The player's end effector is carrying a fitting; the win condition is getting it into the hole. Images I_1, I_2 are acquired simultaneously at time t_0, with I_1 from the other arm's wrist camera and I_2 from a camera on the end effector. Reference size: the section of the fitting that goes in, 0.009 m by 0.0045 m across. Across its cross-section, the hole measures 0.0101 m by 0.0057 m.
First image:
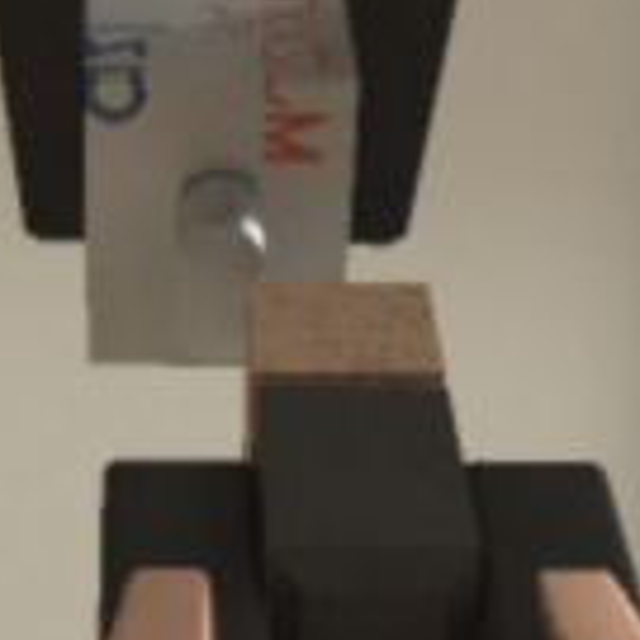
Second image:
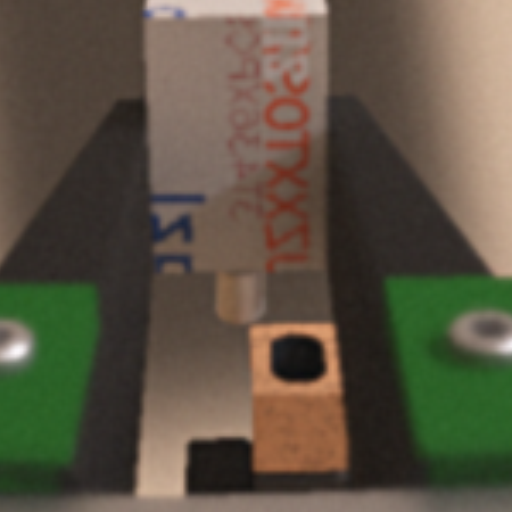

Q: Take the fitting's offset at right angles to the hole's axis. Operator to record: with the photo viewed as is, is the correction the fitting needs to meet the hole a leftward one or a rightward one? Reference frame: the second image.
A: Rightward
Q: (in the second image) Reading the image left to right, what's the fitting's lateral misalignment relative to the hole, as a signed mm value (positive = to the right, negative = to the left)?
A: -5.6 mm
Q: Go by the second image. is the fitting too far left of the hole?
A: yes
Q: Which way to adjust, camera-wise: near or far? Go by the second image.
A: Far.
